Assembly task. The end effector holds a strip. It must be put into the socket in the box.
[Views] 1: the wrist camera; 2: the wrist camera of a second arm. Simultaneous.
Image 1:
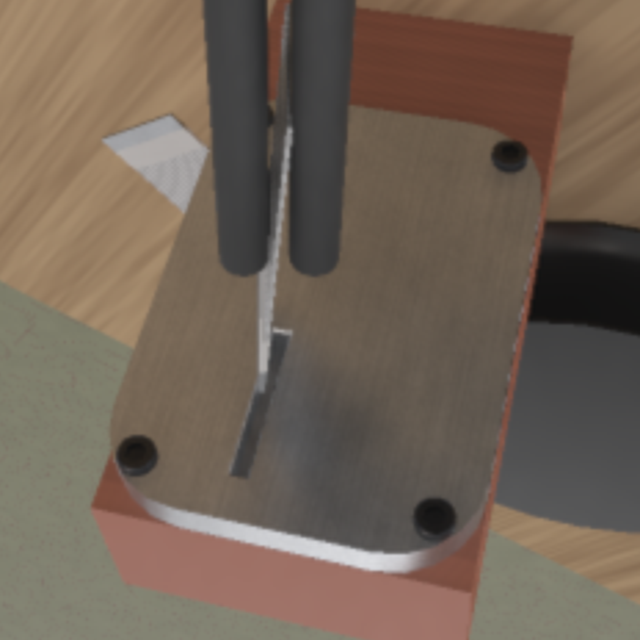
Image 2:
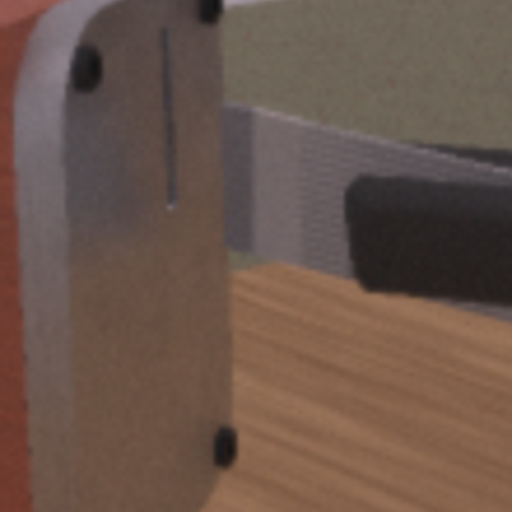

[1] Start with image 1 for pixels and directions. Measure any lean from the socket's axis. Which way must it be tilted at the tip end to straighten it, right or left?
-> right
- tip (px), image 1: [261, 329]
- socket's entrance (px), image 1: [260, 401]
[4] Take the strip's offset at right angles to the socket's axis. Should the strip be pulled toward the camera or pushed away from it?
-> pulled
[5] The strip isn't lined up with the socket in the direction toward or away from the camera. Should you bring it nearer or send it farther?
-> Nearer
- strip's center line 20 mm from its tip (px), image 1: [272, 222]
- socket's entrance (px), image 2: [168, 117]
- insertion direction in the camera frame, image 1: [0.08, 0.60, 0.79]
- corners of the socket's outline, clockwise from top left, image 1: [273, 330], [289, 333], [247, 476], [229, 473]
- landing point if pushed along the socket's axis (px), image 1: [265, 353]
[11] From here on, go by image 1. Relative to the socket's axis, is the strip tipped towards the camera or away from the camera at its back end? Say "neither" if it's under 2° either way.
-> away
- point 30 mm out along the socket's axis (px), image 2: [416, 129]
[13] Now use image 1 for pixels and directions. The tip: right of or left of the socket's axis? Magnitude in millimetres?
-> 1.6 mm right
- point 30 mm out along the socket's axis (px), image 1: [237, 269]
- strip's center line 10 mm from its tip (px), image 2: [301, 194]
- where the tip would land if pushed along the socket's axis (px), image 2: [174, 172]
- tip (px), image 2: [224, 174]
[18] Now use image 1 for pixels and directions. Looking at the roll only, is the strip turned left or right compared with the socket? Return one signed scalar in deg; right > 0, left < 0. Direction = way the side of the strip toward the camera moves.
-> 15
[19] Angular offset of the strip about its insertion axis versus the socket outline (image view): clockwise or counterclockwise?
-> counterclockwise
